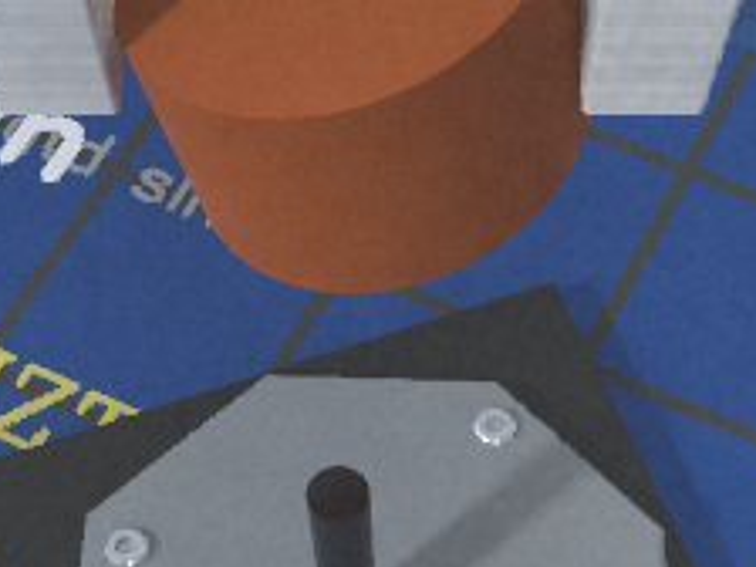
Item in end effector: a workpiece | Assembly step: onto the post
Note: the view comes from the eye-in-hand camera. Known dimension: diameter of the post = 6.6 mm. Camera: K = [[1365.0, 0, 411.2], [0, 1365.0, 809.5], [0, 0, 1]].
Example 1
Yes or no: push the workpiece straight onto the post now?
No. Swing the workpiece's upper end 12° to the right, pivoting on its bottom. Shift the workpiece 6.3 mm to the left and 10.9 mm nearer to the camera. Then guide it straight on.
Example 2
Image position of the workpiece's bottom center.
(387, 123)
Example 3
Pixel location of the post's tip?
(338, 493)
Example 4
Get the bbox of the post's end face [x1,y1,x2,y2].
[306, 465, 370, 522]
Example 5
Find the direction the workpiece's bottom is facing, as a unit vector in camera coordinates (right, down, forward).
[0.21, 0.30, 0.93]
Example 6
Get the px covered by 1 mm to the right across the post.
9.8
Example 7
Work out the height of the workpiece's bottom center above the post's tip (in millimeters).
36.7
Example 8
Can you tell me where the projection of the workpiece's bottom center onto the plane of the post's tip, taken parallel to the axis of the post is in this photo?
(393, 399)
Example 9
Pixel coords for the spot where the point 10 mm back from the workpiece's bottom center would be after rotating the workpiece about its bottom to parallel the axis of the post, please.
(385, 15)
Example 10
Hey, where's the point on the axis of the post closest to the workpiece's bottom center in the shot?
(313, 240)
